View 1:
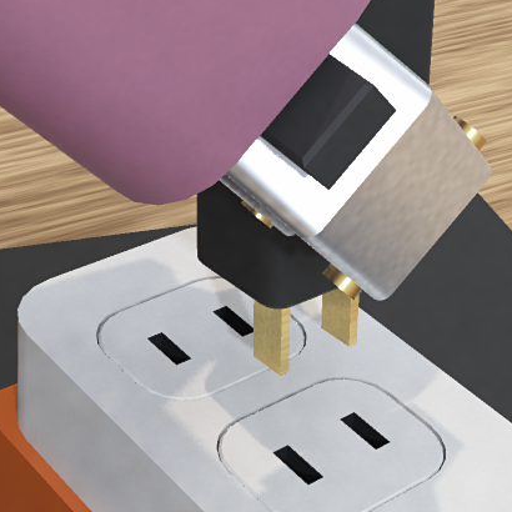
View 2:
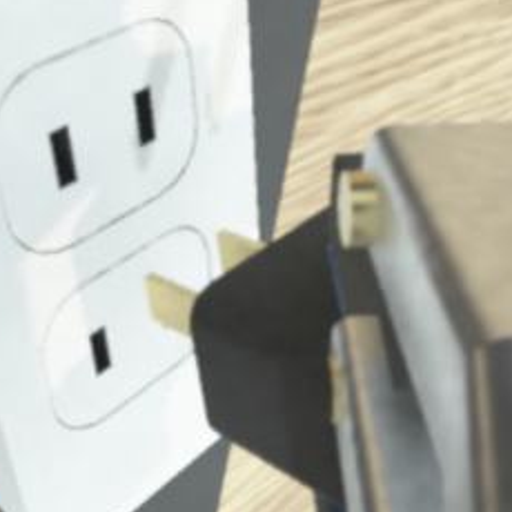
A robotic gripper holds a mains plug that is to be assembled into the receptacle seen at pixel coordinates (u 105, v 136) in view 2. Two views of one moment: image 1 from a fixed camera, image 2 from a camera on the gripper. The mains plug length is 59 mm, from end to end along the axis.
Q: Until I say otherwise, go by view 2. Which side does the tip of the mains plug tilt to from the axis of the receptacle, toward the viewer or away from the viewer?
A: away

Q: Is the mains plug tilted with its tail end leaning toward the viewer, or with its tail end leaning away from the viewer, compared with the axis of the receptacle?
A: toward

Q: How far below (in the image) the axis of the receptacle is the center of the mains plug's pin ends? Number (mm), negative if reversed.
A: 10

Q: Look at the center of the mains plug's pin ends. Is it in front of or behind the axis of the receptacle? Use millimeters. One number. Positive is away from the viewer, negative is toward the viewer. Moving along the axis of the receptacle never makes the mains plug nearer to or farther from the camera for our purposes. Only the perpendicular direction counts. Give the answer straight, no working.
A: 16

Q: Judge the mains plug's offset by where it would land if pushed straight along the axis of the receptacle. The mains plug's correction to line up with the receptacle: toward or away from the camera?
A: Toward

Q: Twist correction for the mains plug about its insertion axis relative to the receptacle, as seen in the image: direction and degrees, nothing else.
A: counterclockwise 2°

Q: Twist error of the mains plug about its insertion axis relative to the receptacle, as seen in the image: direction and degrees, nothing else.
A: clockwise 2°

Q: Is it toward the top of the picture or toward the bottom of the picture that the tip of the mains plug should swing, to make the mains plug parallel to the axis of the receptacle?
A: up

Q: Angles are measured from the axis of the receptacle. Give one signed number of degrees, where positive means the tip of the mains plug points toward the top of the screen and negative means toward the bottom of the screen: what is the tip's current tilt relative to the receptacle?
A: -5
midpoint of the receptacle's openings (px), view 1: (202, 334)
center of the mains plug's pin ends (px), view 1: (305, 351)
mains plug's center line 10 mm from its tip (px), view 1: (307, 292)
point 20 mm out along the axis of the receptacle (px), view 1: (211, 227)
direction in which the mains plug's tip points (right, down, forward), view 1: [0.00, 0.91, 0.42]
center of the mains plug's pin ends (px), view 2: (186, 271)
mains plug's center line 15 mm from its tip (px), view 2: (273, 309)
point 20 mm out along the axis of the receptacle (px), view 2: (226, 191)
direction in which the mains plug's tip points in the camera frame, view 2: [-0.69, -0.23, 0.68]
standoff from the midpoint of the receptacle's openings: 8 mm
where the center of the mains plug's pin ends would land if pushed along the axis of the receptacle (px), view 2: (146, 249)
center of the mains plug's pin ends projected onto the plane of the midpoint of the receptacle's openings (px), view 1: (299, 393)

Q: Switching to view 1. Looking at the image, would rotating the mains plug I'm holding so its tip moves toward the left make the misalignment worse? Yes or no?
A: No

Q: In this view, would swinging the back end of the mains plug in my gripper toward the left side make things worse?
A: Yes

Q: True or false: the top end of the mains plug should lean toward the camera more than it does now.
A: True
